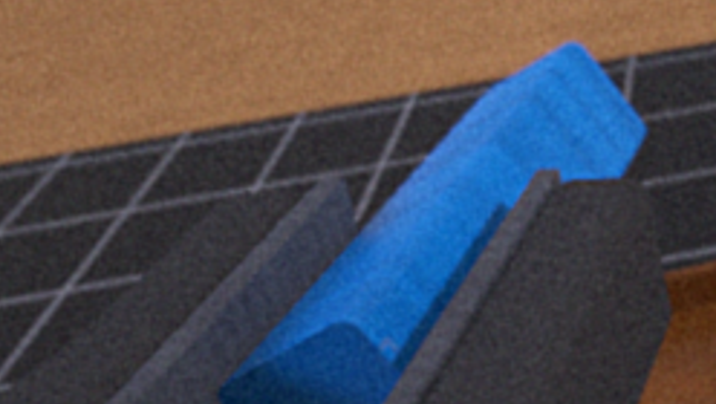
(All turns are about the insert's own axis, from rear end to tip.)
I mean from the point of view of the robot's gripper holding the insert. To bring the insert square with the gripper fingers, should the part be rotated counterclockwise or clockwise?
clockwise
